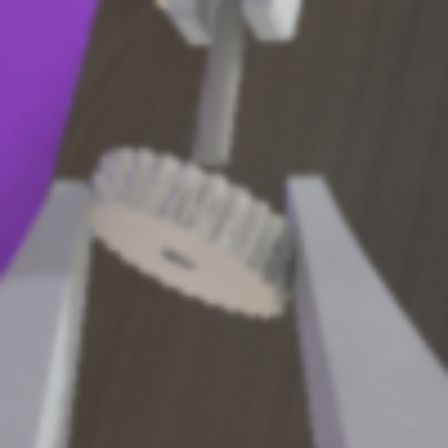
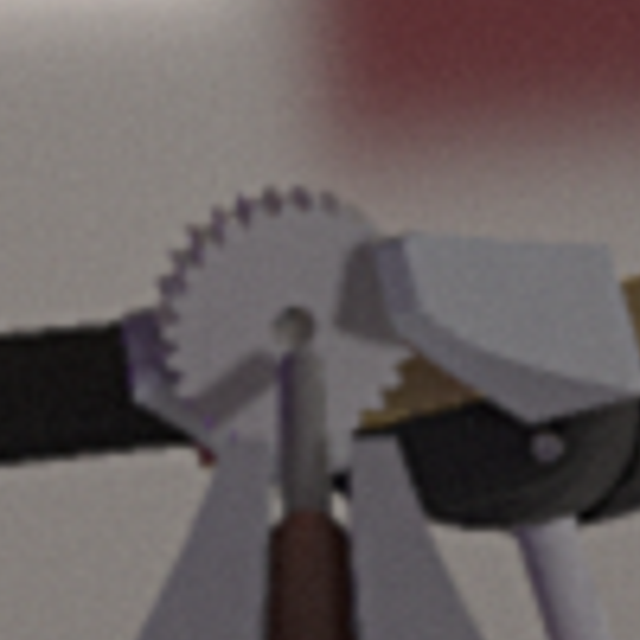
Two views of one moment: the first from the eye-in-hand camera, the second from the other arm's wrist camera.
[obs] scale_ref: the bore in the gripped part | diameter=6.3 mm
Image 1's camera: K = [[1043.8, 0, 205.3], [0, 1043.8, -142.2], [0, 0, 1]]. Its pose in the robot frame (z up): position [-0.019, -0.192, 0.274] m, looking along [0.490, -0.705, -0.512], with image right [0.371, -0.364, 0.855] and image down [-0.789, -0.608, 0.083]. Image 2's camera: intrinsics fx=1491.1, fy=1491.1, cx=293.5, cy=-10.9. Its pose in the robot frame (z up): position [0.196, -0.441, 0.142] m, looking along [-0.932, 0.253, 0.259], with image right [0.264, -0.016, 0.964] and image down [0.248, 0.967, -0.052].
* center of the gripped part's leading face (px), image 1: (201, 208)
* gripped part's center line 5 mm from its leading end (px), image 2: (284, 316)
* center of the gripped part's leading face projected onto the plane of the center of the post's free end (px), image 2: (294, 356)
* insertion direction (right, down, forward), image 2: [0.01, 0.25, -0.97]
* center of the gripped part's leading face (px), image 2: (294, 329)
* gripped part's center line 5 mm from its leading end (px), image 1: (188, 236)
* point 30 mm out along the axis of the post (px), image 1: (180, 354)

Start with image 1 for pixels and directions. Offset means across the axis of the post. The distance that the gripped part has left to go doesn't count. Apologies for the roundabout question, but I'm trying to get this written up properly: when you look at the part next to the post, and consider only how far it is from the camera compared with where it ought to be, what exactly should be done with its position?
Move it closer to the camera

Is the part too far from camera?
Yes
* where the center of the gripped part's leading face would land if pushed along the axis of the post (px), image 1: (208, 163)
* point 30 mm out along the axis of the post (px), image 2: (297, 268)
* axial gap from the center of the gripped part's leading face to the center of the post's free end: 7.6 mm
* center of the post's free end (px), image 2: (301, 367)

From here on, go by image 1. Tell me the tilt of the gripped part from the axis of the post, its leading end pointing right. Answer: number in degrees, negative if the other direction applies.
16

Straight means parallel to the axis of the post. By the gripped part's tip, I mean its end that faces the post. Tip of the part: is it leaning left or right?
Right.
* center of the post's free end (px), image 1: (209, 159)
